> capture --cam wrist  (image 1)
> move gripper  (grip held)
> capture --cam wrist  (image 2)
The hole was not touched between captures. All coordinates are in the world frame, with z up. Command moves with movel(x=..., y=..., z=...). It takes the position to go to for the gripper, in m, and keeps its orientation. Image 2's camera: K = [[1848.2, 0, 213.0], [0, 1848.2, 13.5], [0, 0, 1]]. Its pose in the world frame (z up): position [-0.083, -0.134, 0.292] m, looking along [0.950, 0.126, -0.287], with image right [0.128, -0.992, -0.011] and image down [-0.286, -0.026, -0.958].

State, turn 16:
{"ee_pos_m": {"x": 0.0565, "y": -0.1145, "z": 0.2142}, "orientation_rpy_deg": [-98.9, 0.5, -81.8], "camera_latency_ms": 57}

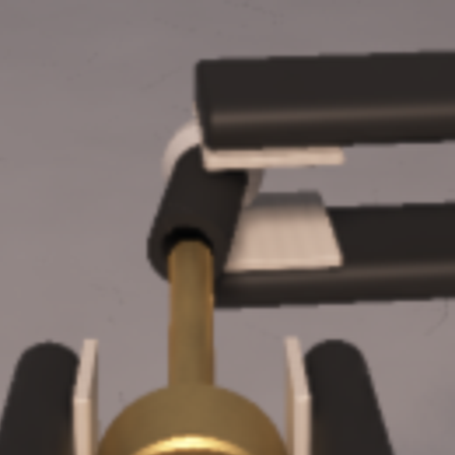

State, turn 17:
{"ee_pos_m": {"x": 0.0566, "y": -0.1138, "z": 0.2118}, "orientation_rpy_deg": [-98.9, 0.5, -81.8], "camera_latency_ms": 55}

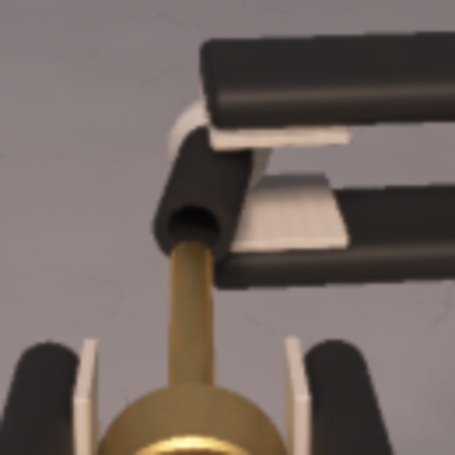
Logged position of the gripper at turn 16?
{"x": 0.0565, "y": -0.1145, "z": 0.2142}

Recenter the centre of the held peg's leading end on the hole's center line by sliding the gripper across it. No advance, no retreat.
movel(x=0.0565, y=-0.1139, z=0.2143)
